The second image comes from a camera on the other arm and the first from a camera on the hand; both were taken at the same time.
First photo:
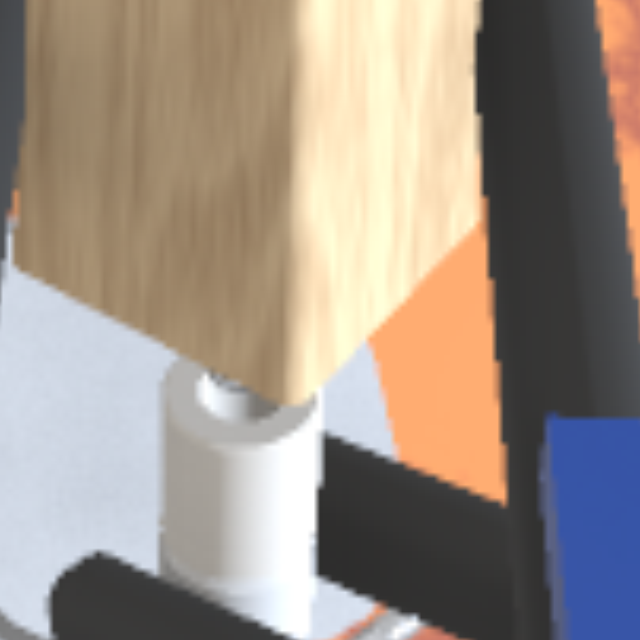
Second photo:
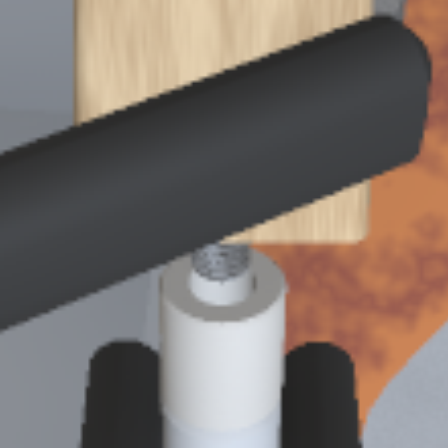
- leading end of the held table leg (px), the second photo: [221, 263]
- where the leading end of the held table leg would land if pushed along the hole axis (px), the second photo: [220, 283]
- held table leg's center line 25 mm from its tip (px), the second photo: [223, 51]
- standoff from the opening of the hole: 2.5 mm
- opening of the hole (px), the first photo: [242, 390]
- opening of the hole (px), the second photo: [222, 282]
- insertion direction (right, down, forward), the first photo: [-0.01, 0.81, 0.58]
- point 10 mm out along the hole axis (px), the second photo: [223, 204]
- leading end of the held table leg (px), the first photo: [243, 369]
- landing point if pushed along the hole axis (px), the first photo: [242, 392]
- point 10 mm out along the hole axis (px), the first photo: [244, 297]
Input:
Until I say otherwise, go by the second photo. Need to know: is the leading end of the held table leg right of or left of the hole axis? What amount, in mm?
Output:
left, 0.2 mm
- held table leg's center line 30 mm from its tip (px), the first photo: [252, 68]
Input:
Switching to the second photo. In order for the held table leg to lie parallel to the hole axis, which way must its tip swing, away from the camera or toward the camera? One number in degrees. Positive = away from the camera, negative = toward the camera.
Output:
0.0
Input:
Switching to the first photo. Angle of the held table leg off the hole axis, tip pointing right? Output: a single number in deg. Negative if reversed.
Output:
0.0
